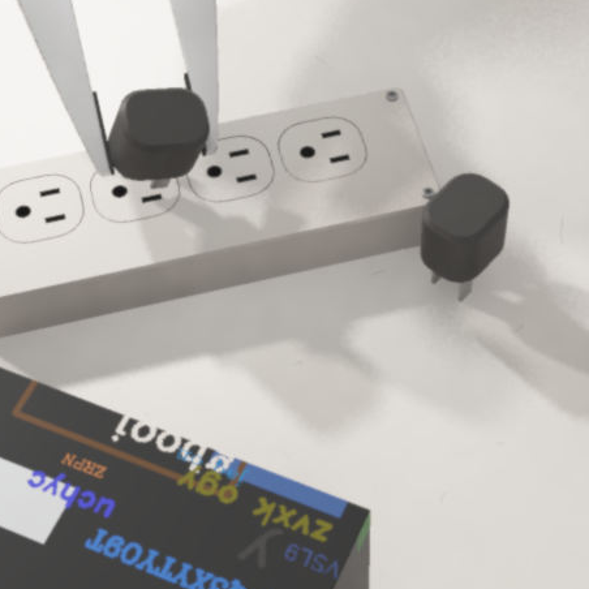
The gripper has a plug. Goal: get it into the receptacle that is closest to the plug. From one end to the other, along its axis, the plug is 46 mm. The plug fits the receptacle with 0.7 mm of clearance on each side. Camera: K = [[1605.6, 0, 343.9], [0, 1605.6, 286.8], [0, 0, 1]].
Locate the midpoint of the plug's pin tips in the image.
(141, 172)

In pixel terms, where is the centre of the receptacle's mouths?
(135, 188)

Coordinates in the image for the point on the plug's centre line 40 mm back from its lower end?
(162, 124)

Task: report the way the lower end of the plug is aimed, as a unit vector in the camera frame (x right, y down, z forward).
[-0.29, 0.36, 0.89]

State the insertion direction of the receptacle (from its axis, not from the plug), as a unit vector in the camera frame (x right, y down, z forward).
[0.01, 0.57, 0.82]

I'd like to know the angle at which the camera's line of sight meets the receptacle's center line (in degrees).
38.9°

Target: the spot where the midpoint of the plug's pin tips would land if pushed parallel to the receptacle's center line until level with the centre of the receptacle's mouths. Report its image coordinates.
(143, 183)

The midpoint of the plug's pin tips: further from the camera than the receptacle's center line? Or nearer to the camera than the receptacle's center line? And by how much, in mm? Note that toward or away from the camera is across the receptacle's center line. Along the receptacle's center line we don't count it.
Further, 1.7 mm

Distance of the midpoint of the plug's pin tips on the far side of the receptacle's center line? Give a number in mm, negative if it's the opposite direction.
1.7

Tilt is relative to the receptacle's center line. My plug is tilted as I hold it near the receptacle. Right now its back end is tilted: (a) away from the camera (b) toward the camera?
b

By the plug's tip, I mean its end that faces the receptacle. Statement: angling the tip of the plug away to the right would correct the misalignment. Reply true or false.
true

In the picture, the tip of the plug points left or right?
left
